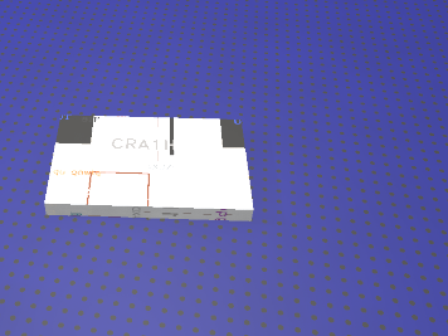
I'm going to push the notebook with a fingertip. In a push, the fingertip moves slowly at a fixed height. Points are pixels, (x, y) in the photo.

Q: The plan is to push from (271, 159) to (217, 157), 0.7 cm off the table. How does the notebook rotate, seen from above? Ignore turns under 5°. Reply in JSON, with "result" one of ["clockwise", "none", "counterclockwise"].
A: {"result": "none"}
